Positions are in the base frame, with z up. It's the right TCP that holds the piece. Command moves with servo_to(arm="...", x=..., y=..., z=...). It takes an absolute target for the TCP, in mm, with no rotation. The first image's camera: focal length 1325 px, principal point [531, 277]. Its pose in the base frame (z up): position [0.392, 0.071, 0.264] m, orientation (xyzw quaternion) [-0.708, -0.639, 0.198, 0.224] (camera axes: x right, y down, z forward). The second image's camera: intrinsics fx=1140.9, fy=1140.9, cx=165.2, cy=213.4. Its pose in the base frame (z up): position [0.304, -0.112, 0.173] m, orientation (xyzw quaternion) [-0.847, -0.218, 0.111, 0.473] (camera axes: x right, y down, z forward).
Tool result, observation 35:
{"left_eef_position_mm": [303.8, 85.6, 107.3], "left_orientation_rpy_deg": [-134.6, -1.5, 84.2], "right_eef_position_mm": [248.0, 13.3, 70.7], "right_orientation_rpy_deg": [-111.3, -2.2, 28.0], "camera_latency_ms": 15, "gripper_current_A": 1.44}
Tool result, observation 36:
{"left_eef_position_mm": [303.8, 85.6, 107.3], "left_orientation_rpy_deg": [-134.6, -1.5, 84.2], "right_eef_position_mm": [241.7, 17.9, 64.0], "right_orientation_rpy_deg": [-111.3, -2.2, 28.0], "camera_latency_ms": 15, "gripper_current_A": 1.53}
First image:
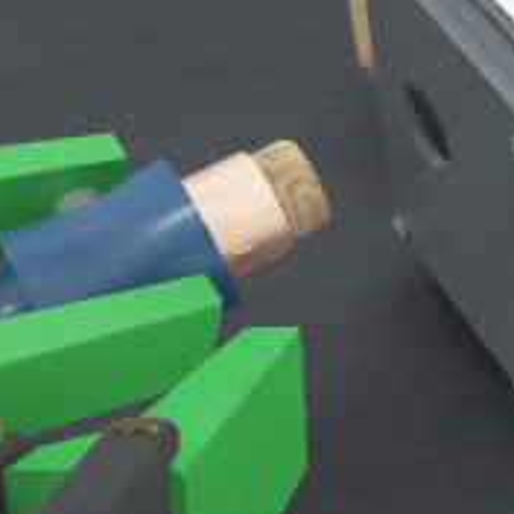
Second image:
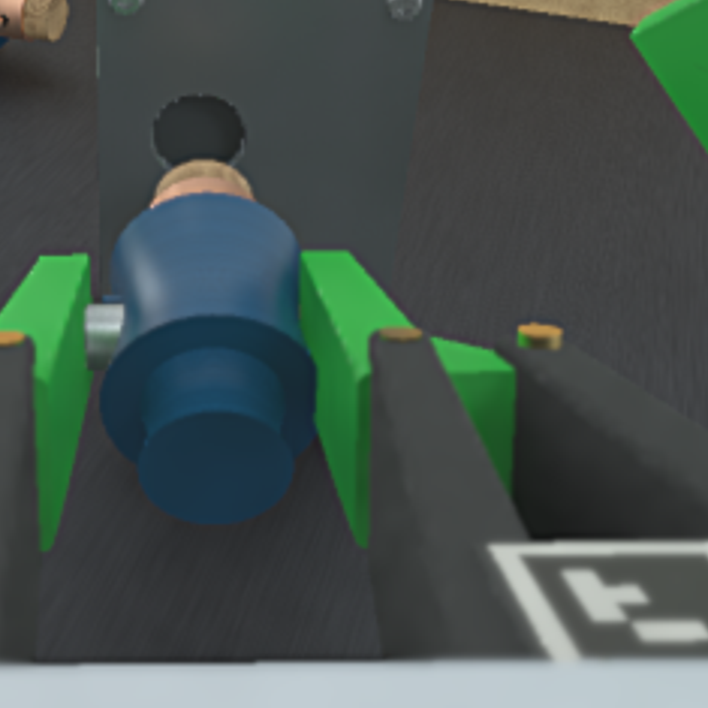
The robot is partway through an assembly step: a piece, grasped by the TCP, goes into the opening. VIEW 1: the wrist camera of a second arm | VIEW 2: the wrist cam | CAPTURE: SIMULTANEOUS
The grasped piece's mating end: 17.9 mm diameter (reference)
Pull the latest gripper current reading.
1.53 A
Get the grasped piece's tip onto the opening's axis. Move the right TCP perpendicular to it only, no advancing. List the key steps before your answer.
Now at [241.7, 17.9, 64.0]
Move by [-0.3, -0.2, -1.1]
x: 241.7 - 0.3 = 241.4
y: 17.9 - 0.2 = 17.7
z: 64.0 - 1.1 = 62.9
=> servo_to(arm="right", x=241.4, y=17.7, z=62.9)
